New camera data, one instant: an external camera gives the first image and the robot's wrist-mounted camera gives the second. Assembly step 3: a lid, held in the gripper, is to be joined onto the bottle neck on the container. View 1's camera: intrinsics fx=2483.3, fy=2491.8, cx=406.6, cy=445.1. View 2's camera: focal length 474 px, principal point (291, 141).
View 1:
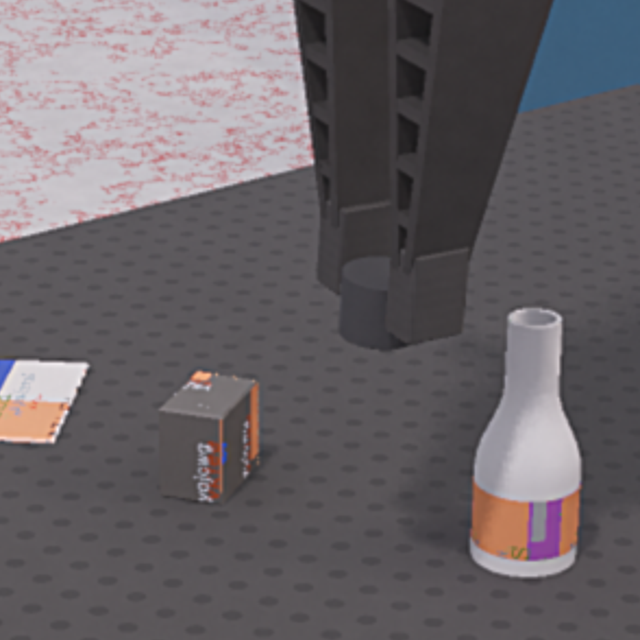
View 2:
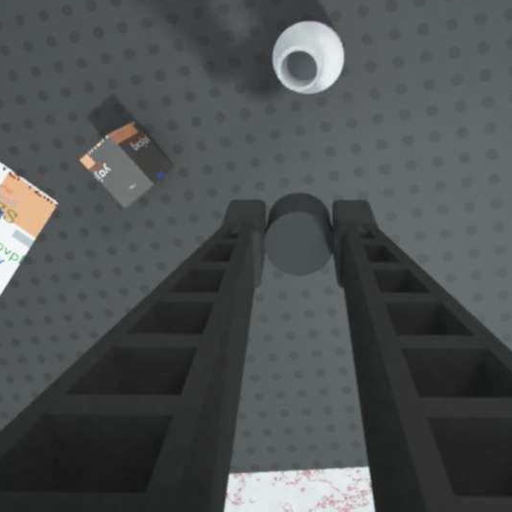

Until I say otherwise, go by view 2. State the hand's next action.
Swing the lid's rear end 4.7° left, pivoting on its leading end. Shift the lid 13.2 mm left and 40.9 mm toward the camera. Then slide it straight on.
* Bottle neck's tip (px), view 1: (535, 317)
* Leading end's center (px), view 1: (379, 332)
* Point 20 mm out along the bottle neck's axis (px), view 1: (539, 234)
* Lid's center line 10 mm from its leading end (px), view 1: (382, 291)
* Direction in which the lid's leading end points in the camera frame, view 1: [-0.08, 0.88, 0.46]
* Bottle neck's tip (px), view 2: (299, 69)
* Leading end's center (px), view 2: (299, 221)
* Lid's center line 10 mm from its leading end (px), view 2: (299, 237)
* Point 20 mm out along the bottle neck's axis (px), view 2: (291, 78)
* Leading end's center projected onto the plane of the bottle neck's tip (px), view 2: (300, 215)
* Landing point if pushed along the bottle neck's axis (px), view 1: (378, 352)
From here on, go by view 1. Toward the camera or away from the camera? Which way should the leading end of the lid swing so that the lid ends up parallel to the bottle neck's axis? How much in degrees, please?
4.0° toward
